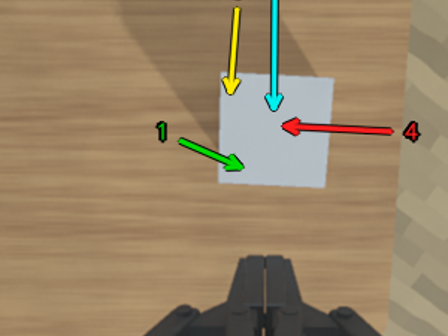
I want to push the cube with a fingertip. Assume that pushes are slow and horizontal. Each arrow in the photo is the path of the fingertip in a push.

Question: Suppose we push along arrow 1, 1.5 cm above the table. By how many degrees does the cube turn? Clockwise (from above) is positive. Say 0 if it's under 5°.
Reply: -31
